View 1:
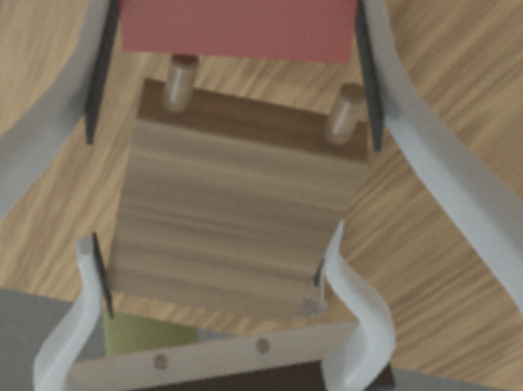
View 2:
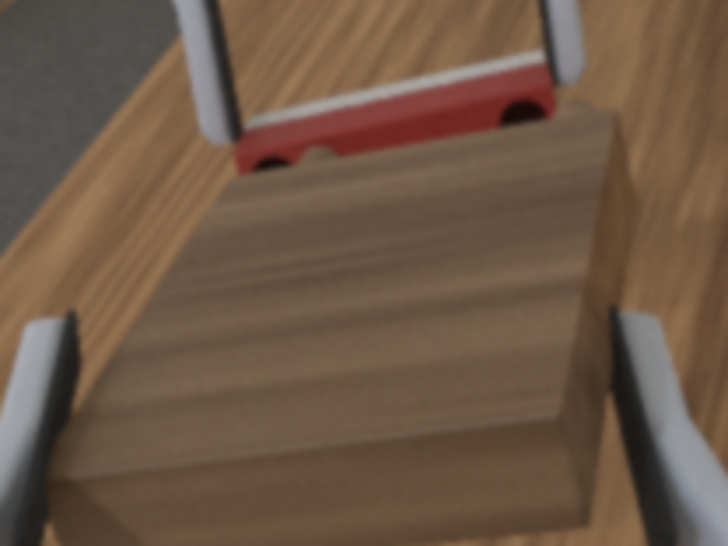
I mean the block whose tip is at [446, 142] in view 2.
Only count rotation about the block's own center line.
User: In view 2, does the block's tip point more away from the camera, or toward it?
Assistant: Away
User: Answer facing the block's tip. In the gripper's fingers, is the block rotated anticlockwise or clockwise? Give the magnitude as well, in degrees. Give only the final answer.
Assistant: Clockwise, 15 deg
